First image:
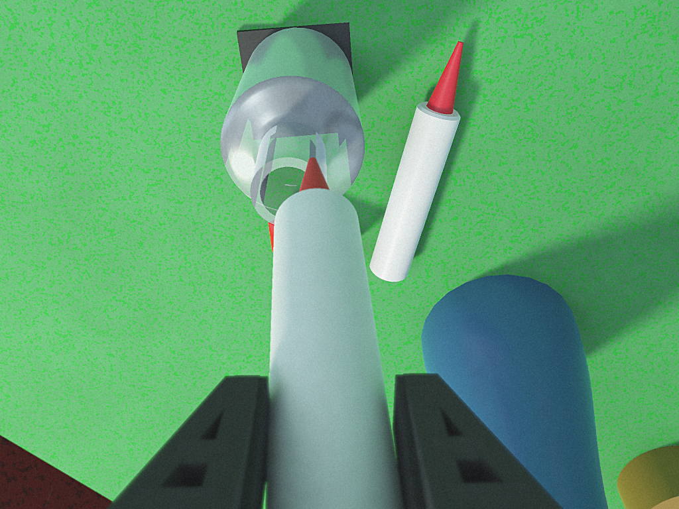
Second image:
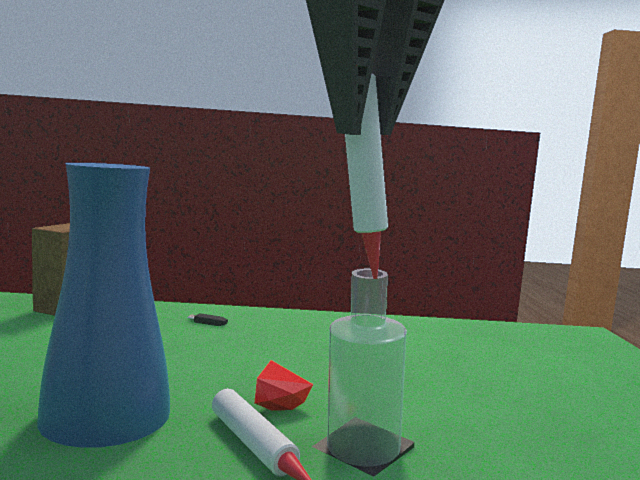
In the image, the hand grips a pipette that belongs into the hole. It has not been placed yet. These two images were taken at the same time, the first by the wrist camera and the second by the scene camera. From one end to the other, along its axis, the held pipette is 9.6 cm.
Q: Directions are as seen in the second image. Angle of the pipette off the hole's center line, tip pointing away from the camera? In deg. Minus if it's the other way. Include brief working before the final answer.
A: If it were straight, the pipette would be seen about 74° from end-on
It's seen about 77° from end-on
Its back end leans 77 - 74 = 3° further from the camera, so its tip points nearer to the camera
So: -3

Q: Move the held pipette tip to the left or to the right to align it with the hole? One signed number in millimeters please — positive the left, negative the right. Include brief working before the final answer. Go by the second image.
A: Tip at [375, 278], hole at [369, 273]
Gap along the axis ≈ 0.3 mm
Pushed straight in, it lands at [375, 279]
Its miss has a component of 5.9 px to the right
Scale that way ≈ 2.03 px/mm
Offset = 5.9 / 2.03 = 2.9 mm
So: 2.9

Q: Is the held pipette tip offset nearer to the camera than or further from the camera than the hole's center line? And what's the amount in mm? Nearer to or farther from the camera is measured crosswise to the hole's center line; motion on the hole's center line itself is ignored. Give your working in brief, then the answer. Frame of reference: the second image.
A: The second image: tip at [375, 278], hole at [369, 273]
The first image: tip at [312, 161], hole at [288, 193]
Let g be the gap along the axis, d the offset away from the second image's camera, and s the offset to the right in the second image
s ≈ 2.9 mm
In the second image it looks -2.4 mm out along the axis: 0.96 g + 0.28 d = -2.4
In the first image it looks 4.6 mm across the axis (right is positive): -0.7 d - 0.71 s = 4.6
Solving: g = 0.3 mm, d = -9.5 mm
So: 9.5 mm nearer

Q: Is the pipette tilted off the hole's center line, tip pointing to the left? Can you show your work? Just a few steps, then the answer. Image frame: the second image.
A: Tip at [375, 278]
50 mm back along its center line: [366, 175]
If it were straight, that would be at [379, 175]
The difference has a component of 13.1 px to the left
At about 2.14 px/mm, that's 13.1 / 2.14 = 6.1 mm
Its back end leans asin(6.1 / 50) = 7° that way, so its tip points to the right
So: No

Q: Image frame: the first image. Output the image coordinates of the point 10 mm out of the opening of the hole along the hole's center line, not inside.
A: [287, 212]

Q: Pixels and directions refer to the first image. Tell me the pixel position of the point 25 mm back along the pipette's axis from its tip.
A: [316, 224]

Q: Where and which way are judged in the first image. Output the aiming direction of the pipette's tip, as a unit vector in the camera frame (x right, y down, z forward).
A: [-0.07, -0.61, 0.79]

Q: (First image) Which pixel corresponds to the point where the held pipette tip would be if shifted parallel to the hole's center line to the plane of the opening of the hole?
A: [312, 160]

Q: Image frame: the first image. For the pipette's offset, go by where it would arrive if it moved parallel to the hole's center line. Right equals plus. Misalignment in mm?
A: 5.0 mm

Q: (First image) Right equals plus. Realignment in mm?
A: -5.0 mm

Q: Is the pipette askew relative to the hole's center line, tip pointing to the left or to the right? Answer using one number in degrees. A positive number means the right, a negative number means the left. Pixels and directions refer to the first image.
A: -3

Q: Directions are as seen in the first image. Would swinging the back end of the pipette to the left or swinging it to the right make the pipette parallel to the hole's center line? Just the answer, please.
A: Left

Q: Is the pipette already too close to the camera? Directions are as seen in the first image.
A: Yes

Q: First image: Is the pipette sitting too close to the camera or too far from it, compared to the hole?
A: Too close
